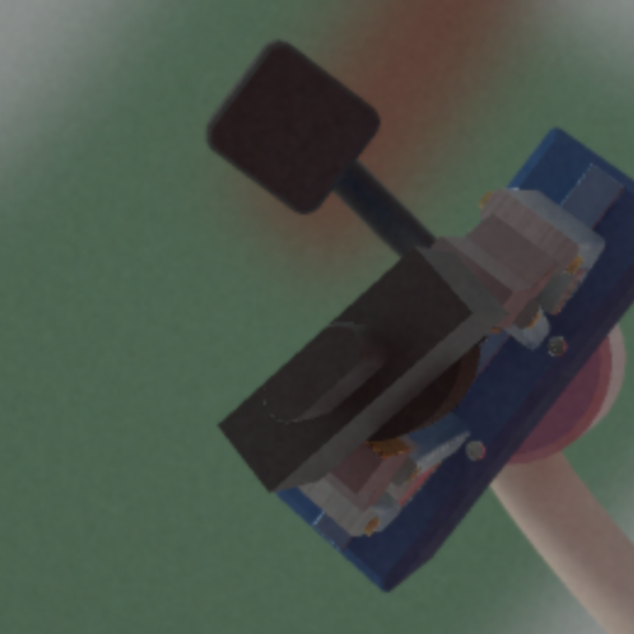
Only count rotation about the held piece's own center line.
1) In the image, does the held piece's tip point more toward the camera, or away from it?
Toward
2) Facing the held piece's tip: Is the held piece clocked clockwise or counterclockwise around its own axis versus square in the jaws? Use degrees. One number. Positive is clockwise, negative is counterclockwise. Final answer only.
11
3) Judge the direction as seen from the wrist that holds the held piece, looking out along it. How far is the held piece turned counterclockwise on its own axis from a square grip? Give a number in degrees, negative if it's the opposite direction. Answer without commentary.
11
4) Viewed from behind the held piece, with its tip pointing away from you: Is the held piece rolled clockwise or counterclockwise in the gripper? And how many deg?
11° counterclockwise
